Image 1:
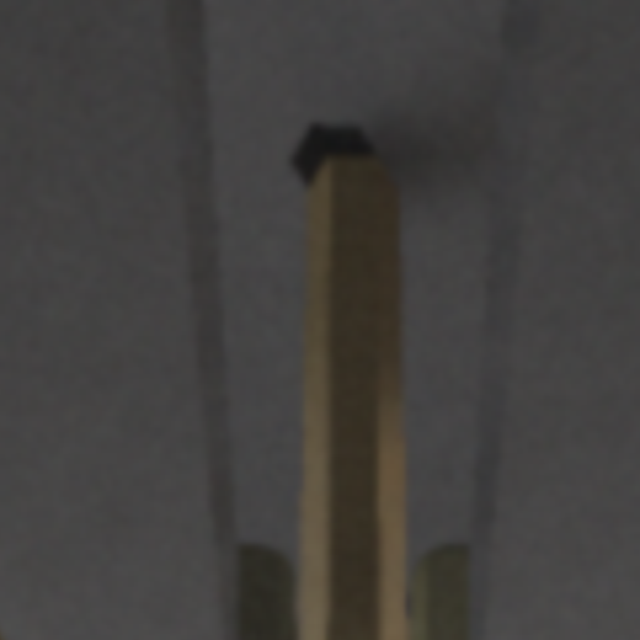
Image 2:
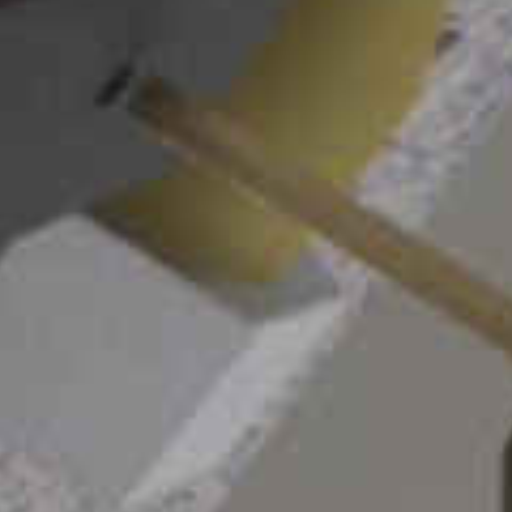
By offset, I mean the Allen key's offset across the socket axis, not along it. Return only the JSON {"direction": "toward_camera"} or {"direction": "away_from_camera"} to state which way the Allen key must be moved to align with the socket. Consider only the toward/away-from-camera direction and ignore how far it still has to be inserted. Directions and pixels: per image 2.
{"direction": "away_from_camera"}

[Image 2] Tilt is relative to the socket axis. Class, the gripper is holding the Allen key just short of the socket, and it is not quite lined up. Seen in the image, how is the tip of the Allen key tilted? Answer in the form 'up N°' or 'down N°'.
down 9°

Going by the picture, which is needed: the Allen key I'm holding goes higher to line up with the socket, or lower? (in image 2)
lower

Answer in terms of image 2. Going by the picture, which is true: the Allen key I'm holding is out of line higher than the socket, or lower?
higher

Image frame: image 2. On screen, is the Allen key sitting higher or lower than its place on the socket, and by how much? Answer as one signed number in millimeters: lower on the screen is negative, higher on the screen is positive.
+0.9 mm

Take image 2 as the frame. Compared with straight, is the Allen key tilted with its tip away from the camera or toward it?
It's tilted with its tip away from the camera.
